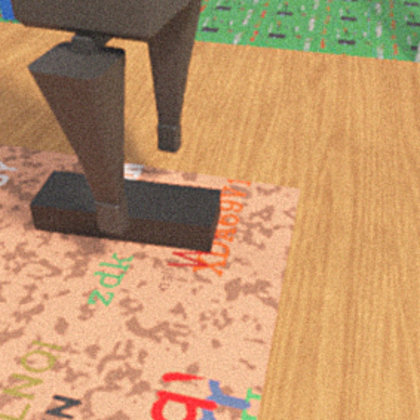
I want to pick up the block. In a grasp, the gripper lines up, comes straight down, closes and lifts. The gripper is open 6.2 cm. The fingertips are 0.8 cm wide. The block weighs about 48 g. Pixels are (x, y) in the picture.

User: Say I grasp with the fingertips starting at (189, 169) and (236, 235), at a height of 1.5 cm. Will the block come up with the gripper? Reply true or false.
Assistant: false
